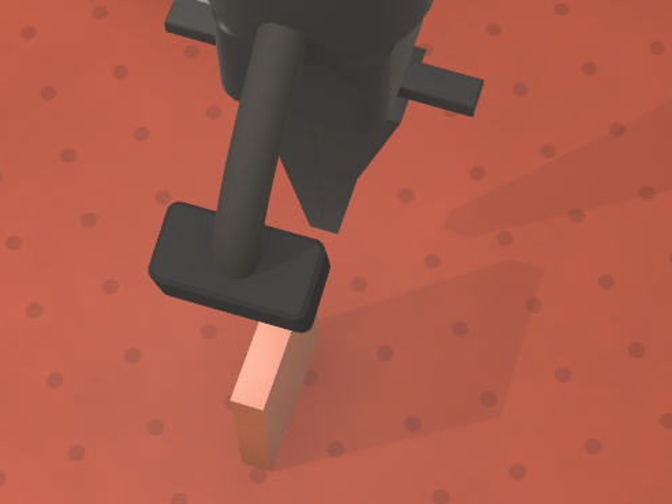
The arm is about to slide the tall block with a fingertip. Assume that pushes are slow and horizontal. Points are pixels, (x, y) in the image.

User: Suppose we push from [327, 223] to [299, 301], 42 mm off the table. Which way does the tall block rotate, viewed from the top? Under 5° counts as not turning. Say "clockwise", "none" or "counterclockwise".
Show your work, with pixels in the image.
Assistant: In the image, it goes mostly down.
The center of mass is at [277, 367]. Projected to the push's height, it's at [276, 360].
The push's line passes through the center of mass.
Pushing down, through the center of mass, slides it with almost no turn.
Answer: none
